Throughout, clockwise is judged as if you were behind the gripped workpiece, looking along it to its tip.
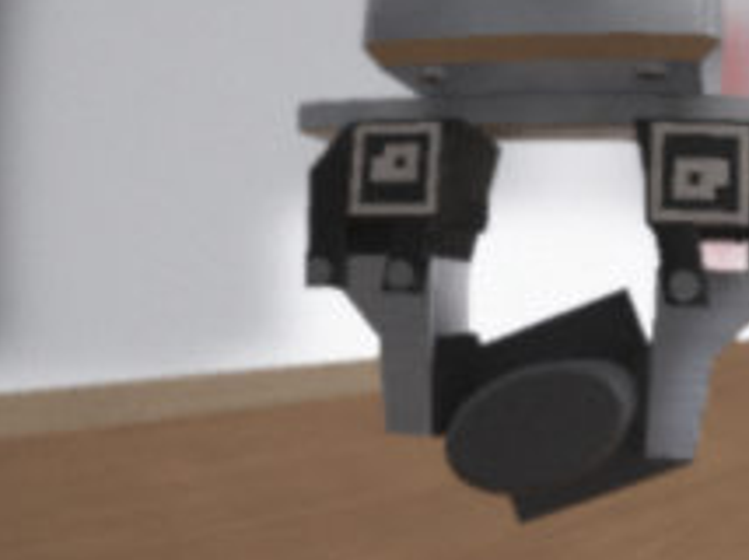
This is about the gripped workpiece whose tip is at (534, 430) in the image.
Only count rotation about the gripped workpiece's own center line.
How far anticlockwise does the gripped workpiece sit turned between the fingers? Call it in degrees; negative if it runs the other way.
-24
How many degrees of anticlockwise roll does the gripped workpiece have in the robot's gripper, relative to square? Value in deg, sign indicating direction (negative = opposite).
-24
